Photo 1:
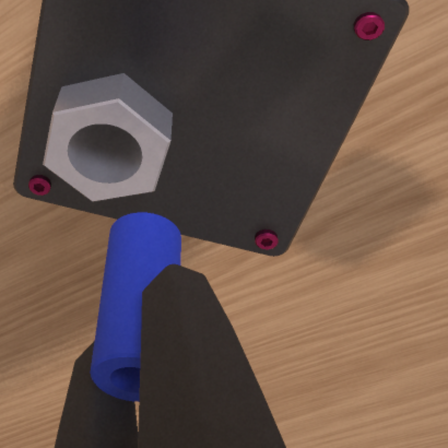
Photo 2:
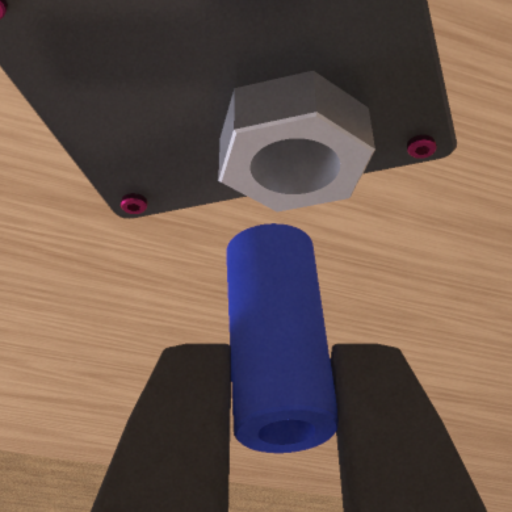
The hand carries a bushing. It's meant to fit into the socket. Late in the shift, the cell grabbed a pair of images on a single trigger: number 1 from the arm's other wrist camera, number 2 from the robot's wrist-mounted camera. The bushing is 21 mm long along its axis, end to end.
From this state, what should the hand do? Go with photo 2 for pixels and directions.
Tilt the bushing's back end 3° left and 3° farther from the camera, pivoting on its tip. Shift the bushing 3.8 mm right and 7.4 mm farther from the camera. Then push it straight in.

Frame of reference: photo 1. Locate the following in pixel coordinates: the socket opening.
[104, 154]

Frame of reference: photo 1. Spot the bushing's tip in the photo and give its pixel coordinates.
[145, 237]

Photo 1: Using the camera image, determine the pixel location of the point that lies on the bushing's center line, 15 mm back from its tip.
[137, 333]

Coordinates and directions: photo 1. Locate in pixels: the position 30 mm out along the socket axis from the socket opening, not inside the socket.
[74, 301]

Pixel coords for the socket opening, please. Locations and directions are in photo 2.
[295, 167]

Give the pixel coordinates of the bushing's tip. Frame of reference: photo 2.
[269, 250]

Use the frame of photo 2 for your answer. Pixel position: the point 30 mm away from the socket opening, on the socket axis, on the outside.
[307, 377]

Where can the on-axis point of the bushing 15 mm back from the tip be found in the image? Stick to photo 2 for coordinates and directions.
[281, 373]

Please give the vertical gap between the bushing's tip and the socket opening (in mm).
17.9

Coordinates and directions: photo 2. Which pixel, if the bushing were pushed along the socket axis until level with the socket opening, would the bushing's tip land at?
[267, 135]

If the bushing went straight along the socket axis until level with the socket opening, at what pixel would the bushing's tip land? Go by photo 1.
[153, 157]

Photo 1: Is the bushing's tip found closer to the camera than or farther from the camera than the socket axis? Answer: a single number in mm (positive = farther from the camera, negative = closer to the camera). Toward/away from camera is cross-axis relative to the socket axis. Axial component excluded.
-0.9

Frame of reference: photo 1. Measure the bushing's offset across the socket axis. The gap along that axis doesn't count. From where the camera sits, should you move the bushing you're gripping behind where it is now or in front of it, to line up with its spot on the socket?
Behind
